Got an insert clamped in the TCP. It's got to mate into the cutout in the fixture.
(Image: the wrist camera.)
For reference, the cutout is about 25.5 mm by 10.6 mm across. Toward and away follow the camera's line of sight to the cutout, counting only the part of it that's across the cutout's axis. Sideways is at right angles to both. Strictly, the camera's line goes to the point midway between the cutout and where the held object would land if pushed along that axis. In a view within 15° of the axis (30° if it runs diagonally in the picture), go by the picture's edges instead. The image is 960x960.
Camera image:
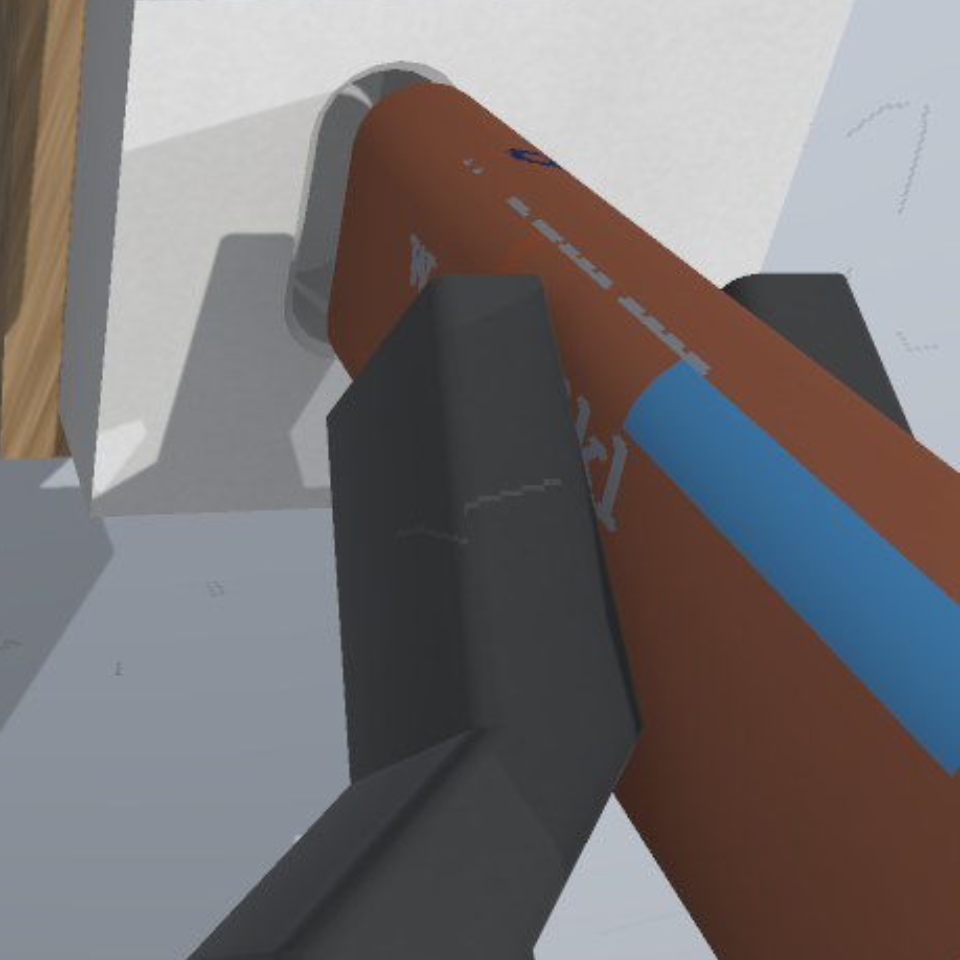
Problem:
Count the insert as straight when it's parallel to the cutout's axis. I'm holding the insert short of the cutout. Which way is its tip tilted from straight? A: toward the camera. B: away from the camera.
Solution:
B
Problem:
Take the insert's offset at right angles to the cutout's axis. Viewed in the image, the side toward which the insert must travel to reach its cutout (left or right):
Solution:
Left
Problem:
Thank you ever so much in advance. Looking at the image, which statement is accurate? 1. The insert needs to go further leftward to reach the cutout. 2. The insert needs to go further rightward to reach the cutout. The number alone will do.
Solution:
1
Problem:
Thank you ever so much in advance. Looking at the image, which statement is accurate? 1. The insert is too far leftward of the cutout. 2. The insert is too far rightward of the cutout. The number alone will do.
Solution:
2
